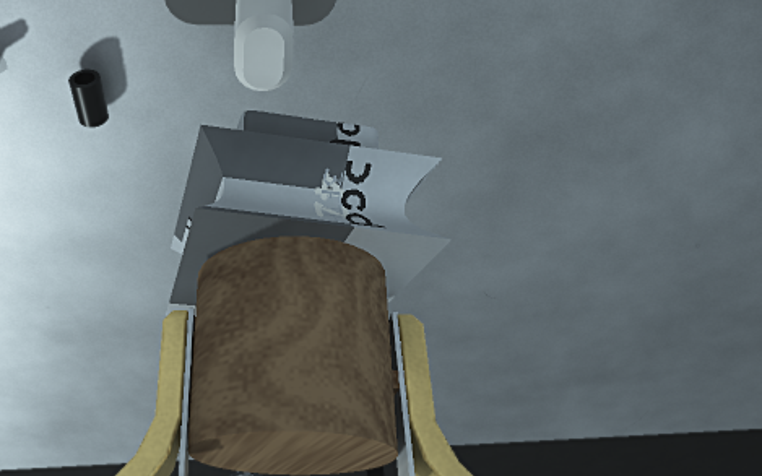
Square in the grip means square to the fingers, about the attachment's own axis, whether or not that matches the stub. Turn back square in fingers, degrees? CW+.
-11°

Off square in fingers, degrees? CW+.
+11°

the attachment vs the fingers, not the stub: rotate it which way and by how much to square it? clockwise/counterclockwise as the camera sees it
counterclockwise, 11°

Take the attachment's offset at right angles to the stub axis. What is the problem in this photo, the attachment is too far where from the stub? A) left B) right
B

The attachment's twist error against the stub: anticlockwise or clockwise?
The twist error is clockwise.

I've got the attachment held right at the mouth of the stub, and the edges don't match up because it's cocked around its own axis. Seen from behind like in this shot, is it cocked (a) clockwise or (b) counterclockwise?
a

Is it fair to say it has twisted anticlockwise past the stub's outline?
No

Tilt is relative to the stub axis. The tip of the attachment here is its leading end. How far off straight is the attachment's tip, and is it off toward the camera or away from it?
15°, toward the camera

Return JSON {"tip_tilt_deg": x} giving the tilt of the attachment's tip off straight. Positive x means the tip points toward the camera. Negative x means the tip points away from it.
{"tip_tilt_deg": 15}
